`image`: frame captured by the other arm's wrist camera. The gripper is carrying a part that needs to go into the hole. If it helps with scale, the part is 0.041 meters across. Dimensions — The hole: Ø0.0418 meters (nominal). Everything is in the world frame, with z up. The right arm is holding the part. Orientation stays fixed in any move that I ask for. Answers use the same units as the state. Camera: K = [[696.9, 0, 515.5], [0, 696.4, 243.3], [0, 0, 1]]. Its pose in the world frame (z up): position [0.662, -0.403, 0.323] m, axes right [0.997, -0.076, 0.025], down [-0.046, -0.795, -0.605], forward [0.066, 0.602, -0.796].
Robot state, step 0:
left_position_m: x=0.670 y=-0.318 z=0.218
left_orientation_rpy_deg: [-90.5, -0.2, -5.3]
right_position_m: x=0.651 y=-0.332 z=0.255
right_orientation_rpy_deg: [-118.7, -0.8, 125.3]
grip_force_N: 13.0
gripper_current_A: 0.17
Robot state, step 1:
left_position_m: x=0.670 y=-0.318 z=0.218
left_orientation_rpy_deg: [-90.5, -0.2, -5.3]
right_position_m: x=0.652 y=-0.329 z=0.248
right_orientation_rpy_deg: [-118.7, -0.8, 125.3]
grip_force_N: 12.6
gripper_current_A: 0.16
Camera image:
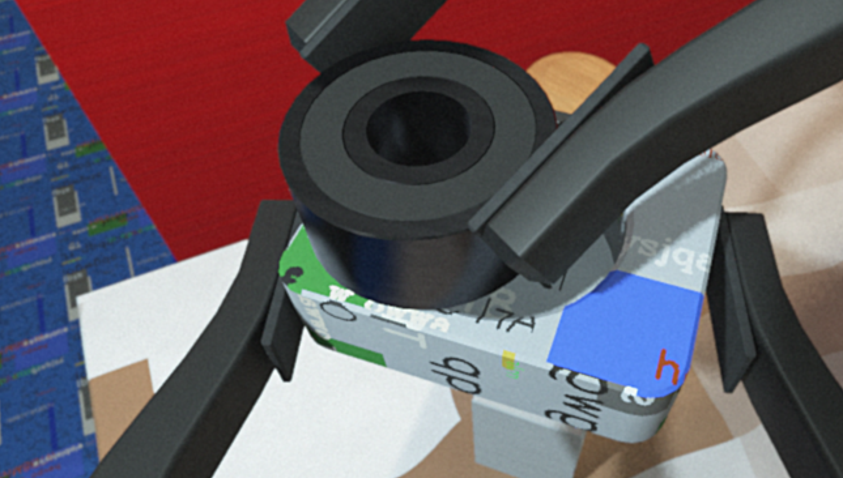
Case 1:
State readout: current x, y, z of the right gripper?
x=0.652 y=-0.329 z=0.248
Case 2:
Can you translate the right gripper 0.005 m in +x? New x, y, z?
x=0.657 y=-0.329 z=0.248
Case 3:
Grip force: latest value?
12.6 N
